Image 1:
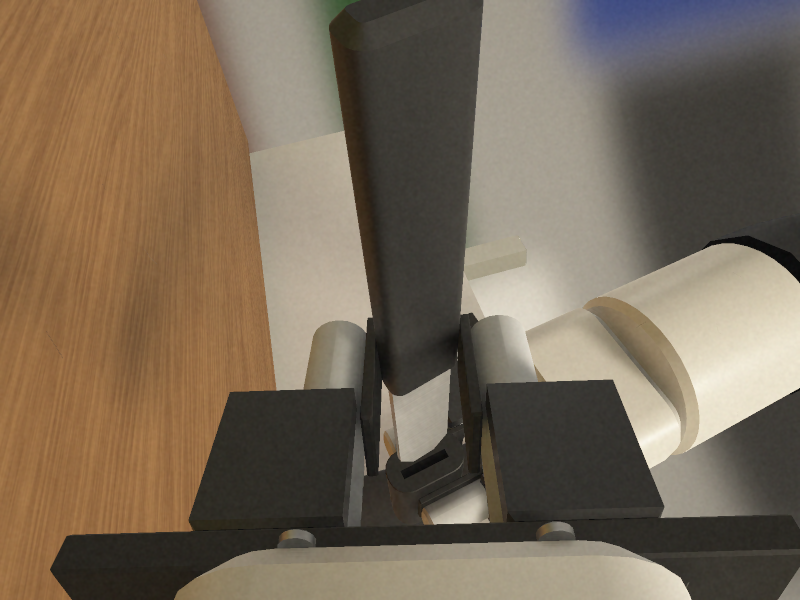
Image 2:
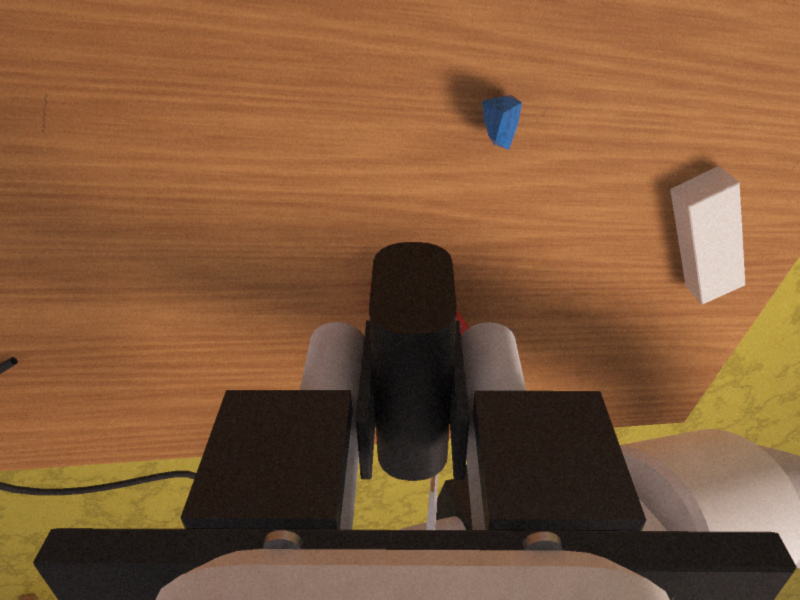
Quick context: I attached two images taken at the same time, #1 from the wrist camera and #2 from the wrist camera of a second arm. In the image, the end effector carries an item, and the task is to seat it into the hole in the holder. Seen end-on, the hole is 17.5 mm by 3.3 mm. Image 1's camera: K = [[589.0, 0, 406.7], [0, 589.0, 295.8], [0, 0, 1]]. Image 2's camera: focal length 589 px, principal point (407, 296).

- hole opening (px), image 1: (424, 463)
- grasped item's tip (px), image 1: (422, 454)
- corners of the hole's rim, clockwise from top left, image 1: (400, 471), (444, 448), (448, 456), (404, 479)
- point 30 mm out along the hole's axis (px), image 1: (423, 430)
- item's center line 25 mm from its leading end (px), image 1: (421, 421)
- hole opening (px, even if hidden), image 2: (415, 426)
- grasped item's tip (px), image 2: (433, 479)
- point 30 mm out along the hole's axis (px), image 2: (415, 500)
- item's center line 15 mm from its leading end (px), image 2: (432, 511)
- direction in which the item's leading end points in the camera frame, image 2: [0.00, -0.79, -0.62]
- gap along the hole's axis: 25 mm
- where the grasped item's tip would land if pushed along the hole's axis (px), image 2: (435, 417)
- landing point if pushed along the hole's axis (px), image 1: (423, 479)

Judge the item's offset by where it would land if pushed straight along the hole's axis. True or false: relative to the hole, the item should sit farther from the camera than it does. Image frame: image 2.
False

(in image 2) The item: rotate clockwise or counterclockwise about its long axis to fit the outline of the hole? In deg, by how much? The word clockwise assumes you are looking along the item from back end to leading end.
5° clockwise

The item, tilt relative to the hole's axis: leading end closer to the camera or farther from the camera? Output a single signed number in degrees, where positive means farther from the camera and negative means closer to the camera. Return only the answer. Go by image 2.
0

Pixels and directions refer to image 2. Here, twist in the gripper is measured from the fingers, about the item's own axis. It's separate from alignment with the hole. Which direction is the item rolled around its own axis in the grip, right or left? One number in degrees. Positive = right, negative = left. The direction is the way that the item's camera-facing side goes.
-31
